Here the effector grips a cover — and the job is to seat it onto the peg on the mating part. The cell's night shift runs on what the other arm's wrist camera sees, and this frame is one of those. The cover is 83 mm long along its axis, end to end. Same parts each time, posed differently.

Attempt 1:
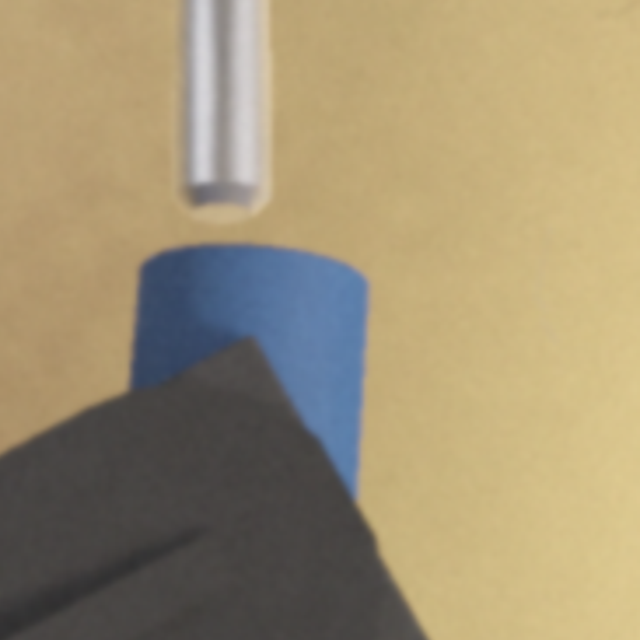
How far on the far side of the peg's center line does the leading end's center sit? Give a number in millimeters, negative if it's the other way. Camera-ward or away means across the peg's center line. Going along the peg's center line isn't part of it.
-1.8
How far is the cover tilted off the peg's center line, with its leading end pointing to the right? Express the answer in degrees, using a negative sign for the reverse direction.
4.5
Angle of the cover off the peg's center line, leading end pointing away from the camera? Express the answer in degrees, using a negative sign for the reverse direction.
-0.3
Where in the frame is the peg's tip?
[221, 213]

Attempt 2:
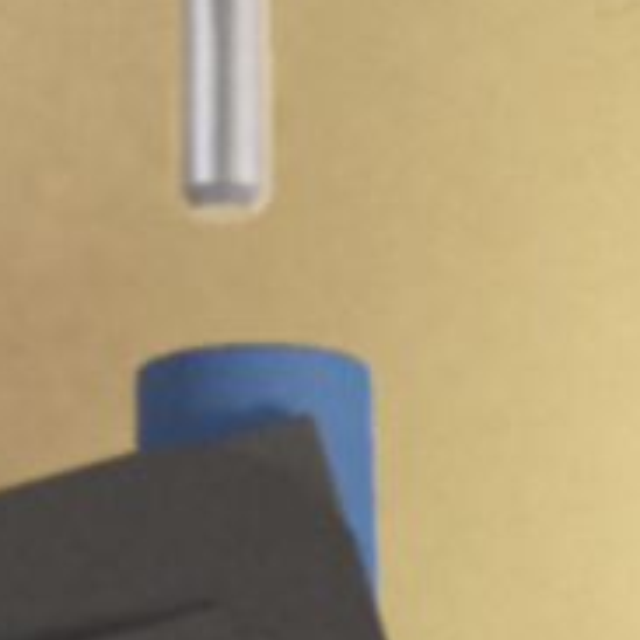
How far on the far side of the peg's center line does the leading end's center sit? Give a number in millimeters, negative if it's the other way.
-2.4
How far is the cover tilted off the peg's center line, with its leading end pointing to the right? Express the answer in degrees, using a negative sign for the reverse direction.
-0.4
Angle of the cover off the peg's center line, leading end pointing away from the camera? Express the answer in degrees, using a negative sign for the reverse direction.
0.5
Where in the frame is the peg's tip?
[221, 213]

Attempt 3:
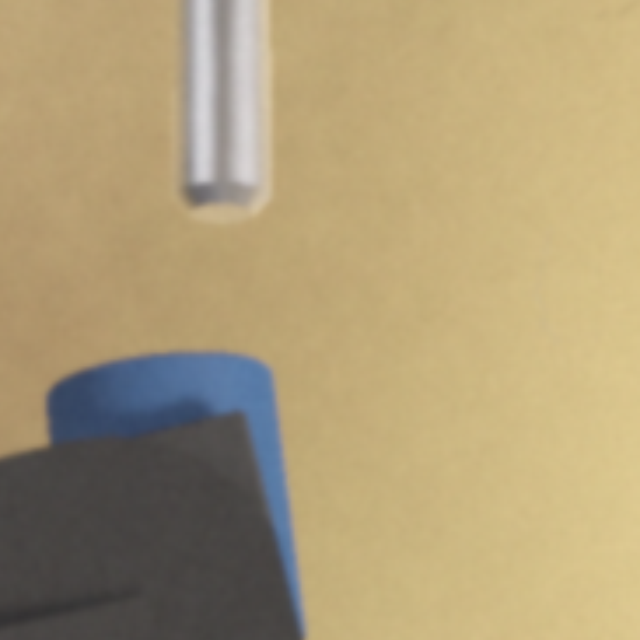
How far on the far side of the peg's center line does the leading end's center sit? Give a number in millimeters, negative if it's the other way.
1.7
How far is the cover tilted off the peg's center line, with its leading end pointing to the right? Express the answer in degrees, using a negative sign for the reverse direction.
-6.6
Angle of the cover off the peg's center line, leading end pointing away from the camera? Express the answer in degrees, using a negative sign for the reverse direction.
2.2
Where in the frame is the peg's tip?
[221, 213]

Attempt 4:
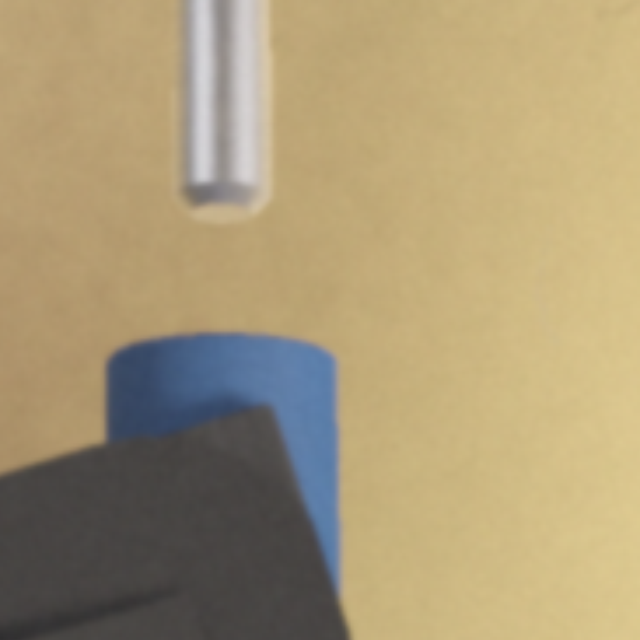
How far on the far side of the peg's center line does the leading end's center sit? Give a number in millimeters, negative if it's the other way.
0.0
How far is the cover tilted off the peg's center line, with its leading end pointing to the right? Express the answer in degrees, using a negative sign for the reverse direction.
0.0
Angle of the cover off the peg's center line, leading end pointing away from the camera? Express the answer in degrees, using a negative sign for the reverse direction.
0.0
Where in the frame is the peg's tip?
[221, 213]

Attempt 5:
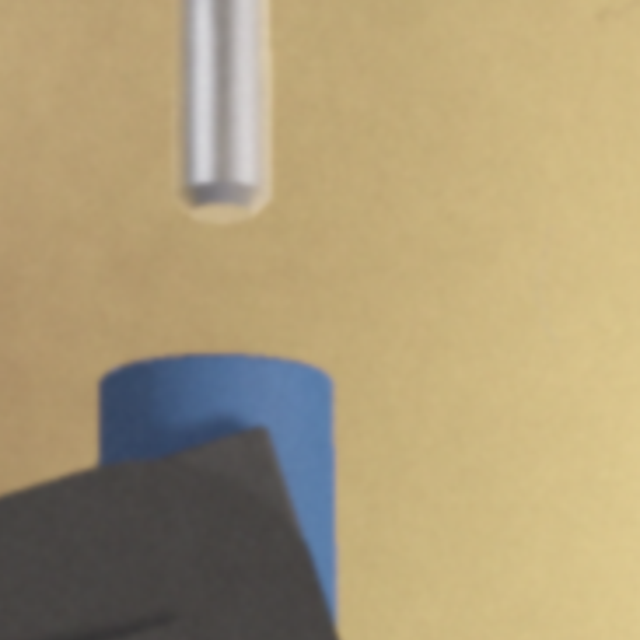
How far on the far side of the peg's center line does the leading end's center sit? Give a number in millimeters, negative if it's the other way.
-1.7
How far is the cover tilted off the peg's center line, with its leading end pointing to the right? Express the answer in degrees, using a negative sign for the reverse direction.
0.0
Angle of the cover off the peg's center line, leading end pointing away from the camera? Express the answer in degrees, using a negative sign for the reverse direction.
0.0
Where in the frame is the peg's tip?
[221, 213]

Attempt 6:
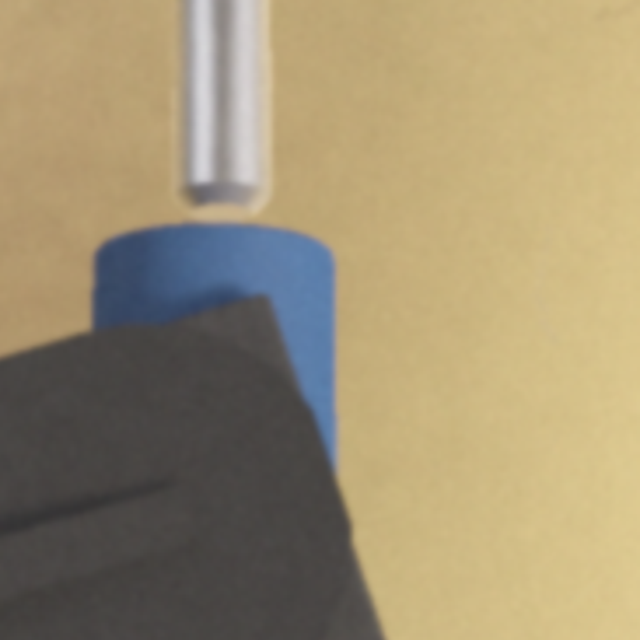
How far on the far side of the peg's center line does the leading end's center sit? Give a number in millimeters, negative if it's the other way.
-8.1
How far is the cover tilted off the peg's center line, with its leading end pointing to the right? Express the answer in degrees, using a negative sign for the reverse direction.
0.3
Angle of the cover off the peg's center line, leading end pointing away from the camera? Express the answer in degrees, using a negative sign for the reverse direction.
-1.0
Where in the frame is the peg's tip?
[221, 213]

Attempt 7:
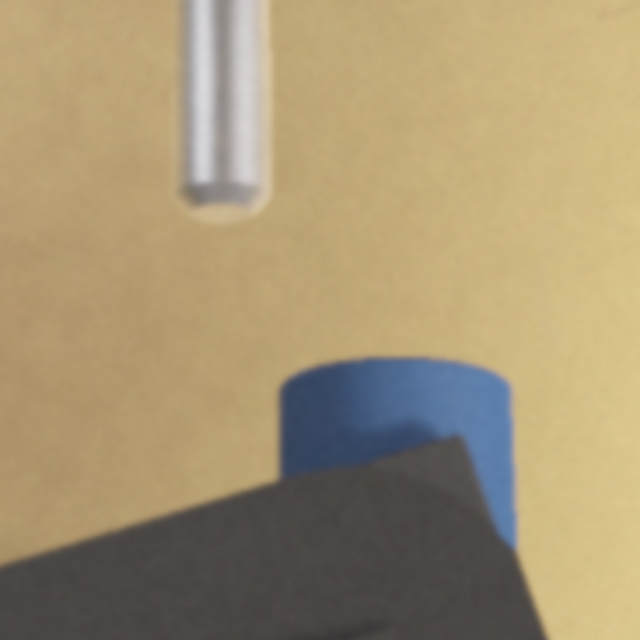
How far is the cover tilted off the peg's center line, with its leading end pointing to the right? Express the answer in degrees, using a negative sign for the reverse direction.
0.8
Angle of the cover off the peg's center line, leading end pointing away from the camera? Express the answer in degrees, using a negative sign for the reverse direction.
2.8
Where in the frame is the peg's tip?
[221, 213]

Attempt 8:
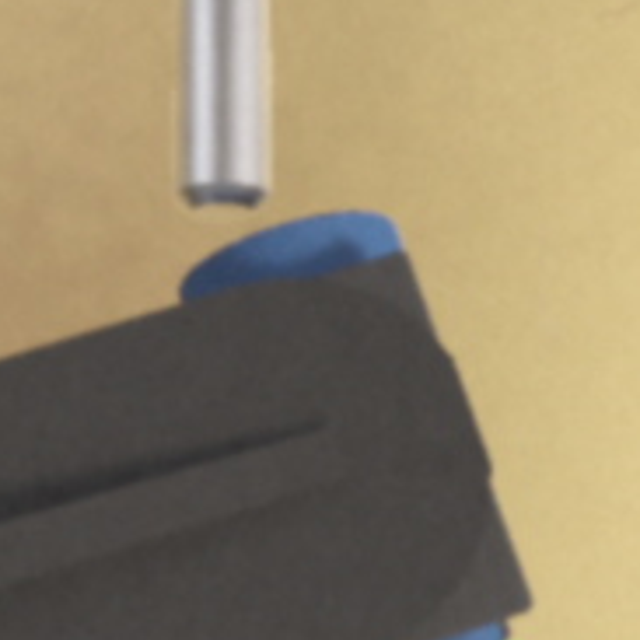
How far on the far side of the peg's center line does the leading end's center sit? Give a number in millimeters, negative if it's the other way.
-0.2
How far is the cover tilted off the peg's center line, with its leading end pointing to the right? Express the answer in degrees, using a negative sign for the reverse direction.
-16.3
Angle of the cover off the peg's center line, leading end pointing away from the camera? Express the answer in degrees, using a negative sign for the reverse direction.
2.4
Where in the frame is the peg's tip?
[221, 213]
